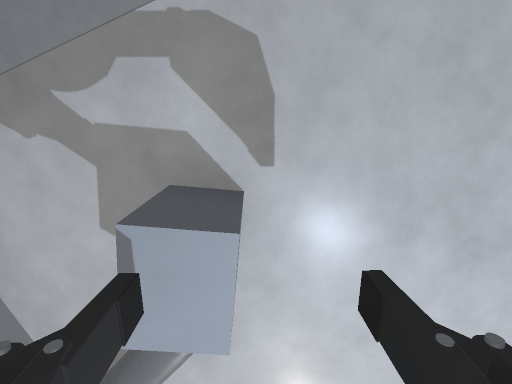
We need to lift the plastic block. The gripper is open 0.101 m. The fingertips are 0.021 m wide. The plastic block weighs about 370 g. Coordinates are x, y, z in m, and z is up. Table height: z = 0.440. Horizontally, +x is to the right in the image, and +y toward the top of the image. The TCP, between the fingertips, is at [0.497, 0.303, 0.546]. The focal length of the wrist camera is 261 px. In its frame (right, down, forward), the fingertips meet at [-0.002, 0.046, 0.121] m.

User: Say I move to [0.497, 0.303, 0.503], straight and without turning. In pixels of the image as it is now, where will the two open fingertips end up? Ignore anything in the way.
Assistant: [169, 250] and [332, 248]

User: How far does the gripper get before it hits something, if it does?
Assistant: About 0.018 m

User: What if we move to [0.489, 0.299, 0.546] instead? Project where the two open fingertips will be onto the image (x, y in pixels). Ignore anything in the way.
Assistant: [126, 301] and [343, 298]

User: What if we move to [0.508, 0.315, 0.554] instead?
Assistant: [157, 281] and [395, 278]

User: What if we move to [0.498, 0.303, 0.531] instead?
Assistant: [156, 275] and [351, 273]
